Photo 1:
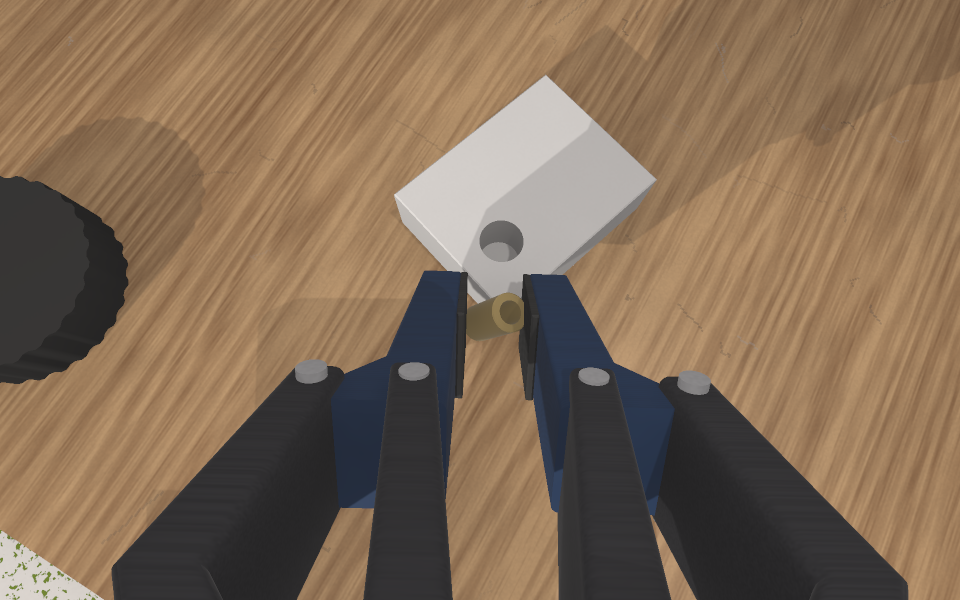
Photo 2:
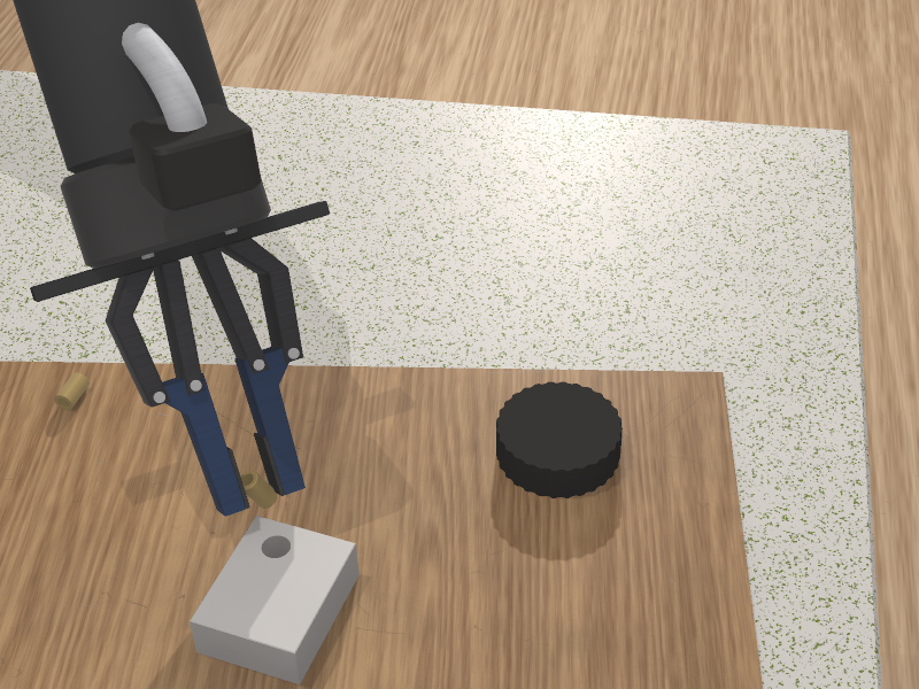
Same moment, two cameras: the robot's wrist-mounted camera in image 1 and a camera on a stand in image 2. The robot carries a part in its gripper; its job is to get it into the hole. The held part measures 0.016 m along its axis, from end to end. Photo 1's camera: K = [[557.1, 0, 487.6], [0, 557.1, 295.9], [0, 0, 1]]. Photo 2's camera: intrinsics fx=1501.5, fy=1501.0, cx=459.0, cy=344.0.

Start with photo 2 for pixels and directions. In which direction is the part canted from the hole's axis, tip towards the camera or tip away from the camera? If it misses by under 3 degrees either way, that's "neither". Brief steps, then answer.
Tip at (267, 498)
10 mm back along its center line: (255, 487)
If it were straight, that would be at (265, 482)
The difference has a component of 1.3 px towards the camera
At about 1.77 px/mm, that's 1.3 / 1.77 = 0.7 mm
Its tail end leans asin(0.7 / 10) = 4° that way, so its tip points away from the camera
Answer: away

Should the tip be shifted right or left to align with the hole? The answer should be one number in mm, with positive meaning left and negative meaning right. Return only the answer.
-0.3

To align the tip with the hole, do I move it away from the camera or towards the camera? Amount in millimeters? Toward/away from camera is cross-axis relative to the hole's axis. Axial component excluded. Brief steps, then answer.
Photo 2: tip at (267, 498), hole at (276, 546)
Photo 1: tip at (478, 322), hole at (501, 241)
Let g be the gap along the axis, d the offset away from photo 2's camera, and s the offset to the right in photo 2
s ≈ -0.3 mm
In photo 2 it looks 20.2 mm out along the axis: 0.66 g + 0.75 d = 20.2
In photo 1 it looks -21.2 mm out along the axis: 0.35 g - 0.93 d + 0.12 s = -21.2
Solving: g = 3.3 mm, d = 24.0 mm
Answer: 24.0 mm towards

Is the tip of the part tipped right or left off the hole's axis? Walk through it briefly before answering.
Tip at (267, 498)
10 mm back along its center line: (255, 487)
If it were straight, that would be at (265, 482)
The difference has a component of 10.4 px left
At about 2.45 px/mm, that's 10.4 / 2.45 = 4.2 mm
Its tail end leans asin(4.2 / 10) = 25° that way, so its tip points right
Answer: right

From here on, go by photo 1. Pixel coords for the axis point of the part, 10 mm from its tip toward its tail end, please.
(497, 316)

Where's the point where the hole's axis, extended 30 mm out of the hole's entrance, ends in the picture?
(508, 192)

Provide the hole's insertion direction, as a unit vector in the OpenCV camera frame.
[-0.03, 0.26, 0.97]

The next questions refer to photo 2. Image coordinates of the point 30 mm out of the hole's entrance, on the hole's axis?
(268, 497)

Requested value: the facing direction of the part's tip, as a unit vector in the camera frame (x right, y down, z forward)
[0.42, 0.56, 0.72]

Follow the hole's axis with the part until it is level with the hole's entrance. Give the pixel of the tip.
(268, 503)

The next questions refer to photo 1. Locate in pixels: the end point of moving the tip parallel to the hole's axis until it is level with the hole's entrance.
(478, 325)

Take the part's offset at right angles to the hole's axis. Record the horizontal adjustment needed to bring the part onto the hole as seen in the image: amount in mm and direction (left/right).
3.5 mm right

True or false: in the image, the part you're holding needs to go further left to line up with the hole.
False
